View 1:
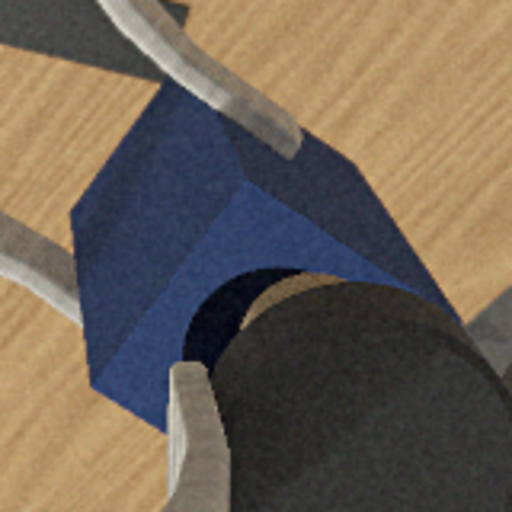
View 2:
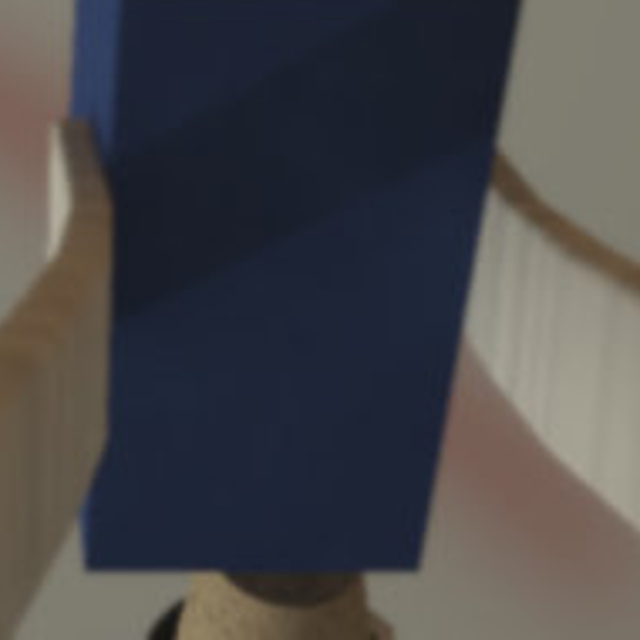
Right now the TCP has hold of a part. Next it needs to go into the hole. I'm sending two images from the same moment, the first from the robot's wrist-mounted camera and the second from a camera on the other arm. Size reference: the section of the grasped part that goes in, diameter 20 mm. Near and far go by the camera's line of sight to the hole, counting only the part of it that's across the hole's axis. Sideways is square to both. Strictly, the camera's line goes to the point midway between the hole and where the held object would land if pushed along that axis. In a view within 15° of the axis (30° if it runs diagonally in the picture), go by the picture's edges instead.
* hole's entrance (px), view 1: [273, 352]
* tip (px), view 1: [311, 341]
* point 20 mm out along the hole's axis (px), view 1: [304, 432]
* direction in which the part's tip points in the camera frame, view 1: [-0.02, -0.25, 0.97]
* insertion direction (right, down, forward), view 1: [-0.03, -0.28, 0.96]
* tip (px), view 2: [283, 545]
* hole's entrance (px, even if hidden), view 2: [226, 447]
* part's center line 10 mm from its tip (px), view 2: [277, 616]
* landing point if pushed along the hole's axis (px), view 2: [294, 462]
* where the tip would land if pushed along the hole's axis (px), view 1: [293, 301]

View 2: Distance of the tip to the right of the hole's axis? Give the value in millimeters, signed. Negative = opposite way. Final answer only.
6.6

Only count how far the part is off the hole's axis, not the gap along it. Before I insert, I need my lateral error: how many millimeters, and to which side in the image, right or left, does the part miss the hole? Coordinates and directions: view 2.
6.6 mm, right

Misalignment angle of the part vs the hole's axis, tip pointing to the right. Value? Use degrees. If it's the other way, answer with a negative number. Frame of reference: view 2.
-2

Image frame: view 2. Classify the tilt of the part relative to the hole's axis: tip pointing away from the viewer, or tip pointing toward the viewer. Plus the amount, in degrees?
1° away

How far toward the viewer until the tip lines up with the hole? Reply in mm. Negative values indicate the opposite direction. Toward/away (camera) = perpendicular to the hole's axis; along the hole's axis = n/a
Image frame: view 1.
-5.0

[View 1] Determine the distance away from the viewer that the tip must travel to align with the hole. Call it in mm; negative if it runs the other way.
5.0
